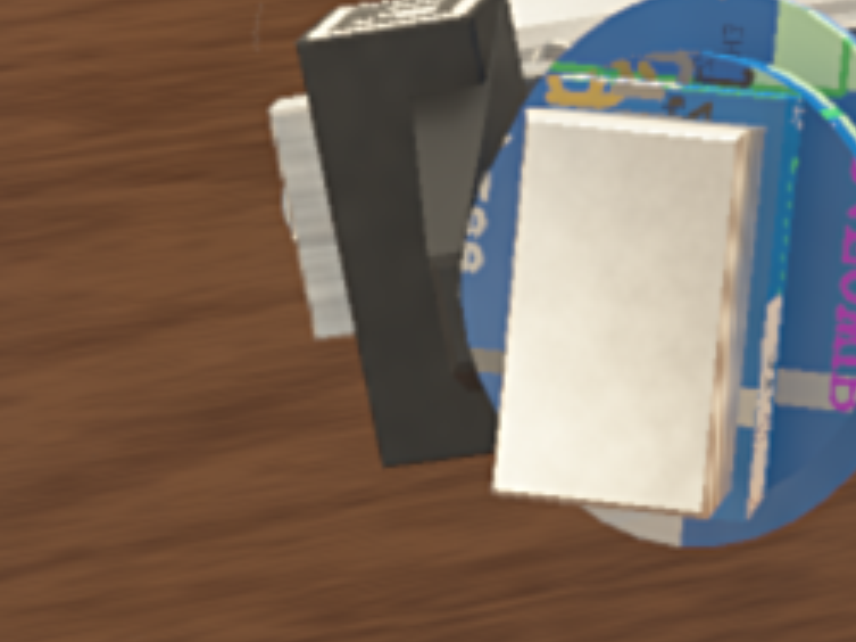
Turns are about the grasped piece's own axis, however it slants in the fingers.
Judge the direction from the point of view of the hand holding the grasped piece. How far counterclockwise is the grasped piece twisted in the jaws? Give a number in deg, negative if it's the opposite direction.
13.9
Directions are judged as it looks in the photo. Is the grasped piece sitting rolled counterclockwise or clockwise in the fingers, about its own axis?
Clockwise
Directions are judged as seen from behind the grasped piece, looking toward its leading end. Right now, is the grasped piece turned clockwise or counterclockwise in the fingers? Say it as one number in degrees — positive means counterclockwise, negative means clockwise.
13.9
